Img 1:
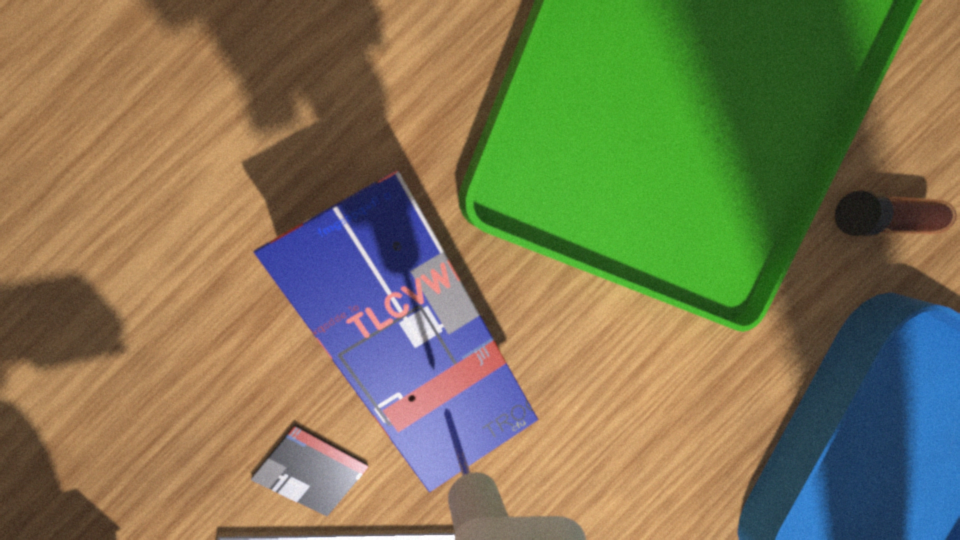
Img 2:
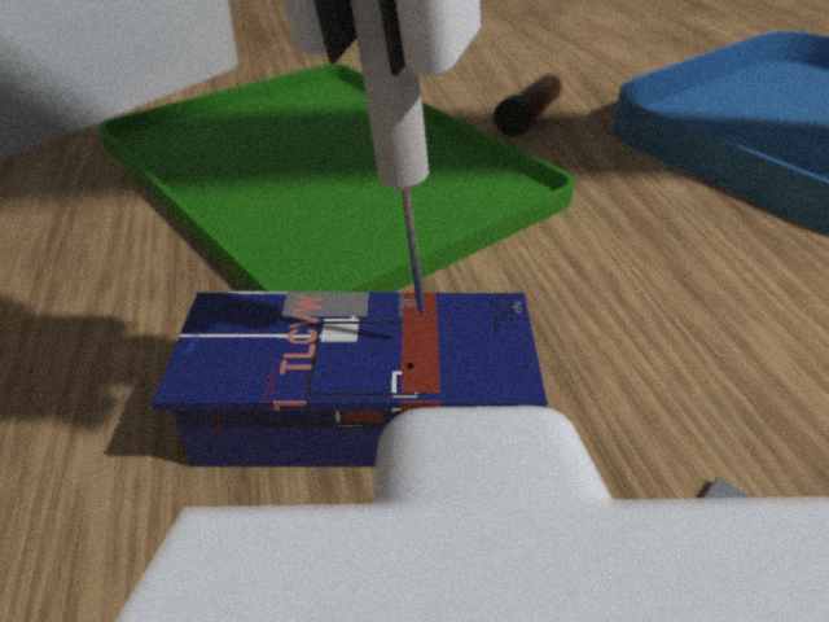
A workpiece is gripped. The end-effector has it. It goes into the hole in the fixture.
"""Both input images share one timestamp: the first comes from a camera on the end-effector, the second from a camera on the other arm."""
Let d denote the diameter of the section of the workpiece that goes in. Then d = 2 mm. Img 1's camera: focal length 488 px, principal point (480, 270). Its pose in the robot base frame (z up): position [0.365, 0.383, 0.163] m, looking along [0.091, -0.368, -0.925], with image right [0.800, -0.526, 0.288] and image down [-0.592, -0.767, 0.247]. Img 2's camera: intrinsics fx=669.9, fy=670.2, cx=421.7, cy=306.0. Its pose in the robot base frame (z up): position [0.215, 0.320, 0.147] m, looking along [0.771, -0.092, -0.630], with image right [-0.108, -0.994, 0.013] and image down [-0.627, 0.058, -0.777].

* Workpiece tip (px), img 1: (445, 408)
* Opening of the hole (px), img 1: (411, 398)
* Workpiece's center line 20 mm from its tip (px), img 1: (456, 443)
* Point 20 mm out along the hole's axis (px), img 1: (423, 434)
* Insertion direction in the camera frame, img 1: [-0.29, -0.25, 0.93]
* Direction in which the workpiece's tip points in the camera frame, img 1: [-0.21, -0.17, 0.96]
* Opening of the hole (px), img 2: (409, 365)
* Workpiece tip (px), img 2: (422, 316)
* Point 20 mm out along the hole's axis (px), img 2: (409, 304)
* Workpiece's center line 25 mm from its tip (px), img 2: (411, 235)
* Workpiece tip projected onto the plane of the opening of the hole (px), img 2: (421, 345)
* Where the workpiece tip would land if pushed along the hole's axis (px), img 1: (438, 392)
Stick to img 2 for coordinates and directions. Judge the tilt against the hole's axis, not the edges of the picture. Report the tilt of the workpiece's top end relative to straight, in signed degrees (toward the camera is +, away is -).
+2°
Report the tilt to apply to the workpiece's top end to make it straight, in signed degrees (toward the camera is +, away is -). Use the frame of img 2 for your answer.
-2°
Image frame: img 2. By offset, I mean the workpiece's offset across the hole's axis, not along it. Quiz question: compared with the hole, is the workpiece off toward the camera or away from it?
Away from it
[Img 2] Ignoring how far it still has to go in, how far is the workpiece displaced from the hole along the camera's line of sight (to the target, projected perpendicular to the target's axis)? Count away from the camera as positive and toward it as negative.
+8 mm
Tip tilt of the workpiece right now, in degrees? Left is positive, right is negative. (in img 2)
-6°
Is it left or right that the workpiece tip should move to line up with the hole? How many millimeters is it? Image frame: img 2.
3 mm left
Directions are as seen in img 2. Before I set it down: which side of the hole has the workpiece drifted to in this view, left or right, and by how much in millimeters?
Right, 3 millimeters
